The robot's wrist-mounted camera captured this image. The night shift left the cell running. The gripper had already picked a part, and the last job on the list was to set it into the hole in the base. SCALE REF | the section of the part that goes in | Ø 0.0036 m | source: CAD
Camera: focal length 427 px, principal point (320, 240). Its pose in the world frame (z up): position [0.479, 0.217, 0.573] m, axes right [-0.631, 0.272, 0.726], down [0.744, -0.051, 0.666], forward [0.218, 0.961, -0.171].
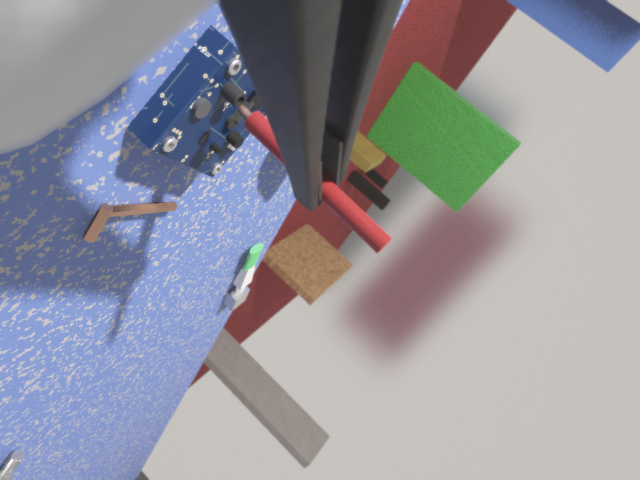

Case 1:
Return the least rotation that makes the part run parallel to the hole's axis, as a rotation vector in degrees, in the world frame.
[-1, -2, 0]
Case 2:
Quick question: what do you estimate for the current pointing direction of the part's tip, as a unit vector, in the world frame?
[-0.03, 0.01, -1.00]
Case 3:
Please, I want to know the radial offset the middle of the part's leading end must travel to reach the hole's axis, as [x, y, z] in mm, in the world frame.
[-2.1, 1.1, 0.0]
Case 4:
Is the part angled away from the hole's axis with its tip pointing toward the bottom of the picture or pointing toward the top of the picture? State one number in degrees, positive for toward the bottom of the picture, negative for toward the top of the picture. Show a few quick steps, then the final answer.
Tip at (240, 108)
50 mm back along its center line: (331, 195)
If it were straight, that would be at (335, 192)
The difference has a component of 4.8 px toward the bottom of the picture
At about 2.74 px/mm, that's 4.8 / 2.74 = 1.8 mm
Its tail end leans asin(1.8 / 50) = 2° that way, so its tip points toward the top of the picture
Final answer: -2
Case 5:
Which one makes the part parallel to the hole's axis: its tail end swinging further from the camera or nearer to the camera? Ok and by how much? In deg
further, 1°
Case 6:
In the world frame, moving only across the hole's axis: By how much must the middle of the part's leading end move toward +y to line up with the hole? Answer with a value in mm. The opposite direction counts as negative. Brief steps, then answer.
Move toward the bottom of the picture ≈ -2.2 mm, along [0.99, -0.11, 0.00]
Move further from the camera ≈ 0.8 mm, along [0.11, 0.99, 0.00]
y: -2.2 × -0.11 + 0.8 × 0.99 = 1.0 mm
Final answer: +1.0
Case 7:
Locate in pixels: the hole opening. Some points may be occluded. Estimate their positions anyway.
(240, 101)
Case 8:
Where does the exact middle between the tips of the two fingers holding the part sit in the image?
(319, 188)
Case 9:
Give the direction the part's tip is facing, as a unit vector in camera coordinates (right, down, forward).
[-0.70, -0.69, 0.18]
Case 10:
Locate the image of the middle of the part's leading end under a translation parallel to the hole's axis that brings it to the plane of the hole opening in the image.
(236, 104)
